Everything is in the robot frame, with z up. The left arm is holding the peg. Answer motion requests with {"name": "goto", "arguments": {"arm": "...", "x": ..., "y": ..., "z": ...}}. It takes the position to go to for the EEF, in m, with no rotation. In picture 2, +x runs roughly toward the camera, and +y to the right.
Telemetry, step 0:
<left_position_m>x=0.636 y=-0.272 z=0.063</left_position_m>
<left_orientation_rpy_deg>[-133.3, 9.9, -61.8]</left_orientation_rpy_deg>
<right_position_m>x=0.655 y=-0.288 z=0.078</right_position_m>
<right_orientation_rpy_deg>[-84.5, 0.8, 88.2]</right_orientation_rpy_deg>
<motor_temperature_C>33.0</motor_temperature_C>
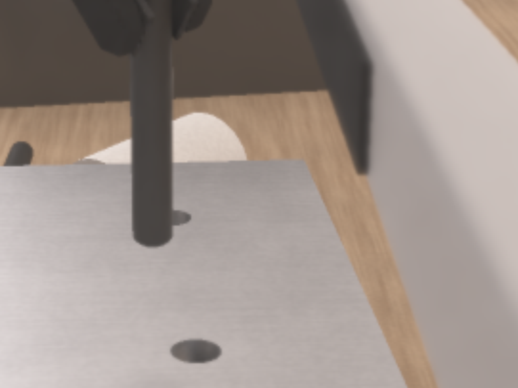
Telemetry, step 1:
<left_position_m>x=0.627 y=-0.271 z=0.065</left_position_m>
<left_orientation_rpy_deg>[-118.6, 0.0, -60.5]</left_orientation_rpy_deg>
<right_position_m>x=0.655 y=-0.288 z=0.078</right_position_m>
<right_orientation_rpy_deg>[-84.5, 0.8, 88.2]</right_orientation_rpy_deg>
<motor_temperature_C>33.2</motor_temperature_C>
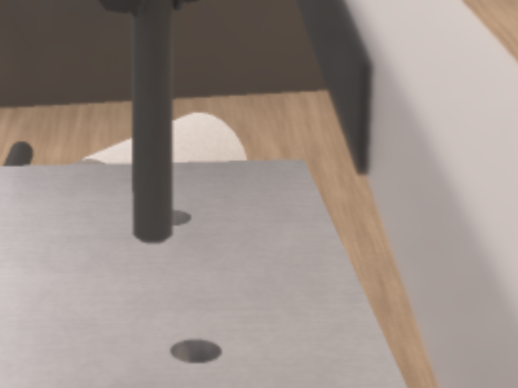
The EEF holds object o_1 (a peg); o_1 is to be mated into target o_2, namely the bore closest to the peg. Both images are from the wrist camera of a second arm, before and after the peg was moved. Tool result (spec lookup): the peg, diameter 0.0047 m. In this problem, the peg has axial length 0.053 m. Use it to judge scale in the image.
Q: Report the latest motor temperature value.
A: 33.2 C
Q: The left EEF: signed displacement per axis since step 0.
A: x=-0.009 y=0.001 z=0.002
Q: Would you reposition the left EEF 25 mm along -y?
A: {"name": "goto", "arguments": {"arm": "left", "x": 0.627, "y": -0.296, "z": 0.065}}
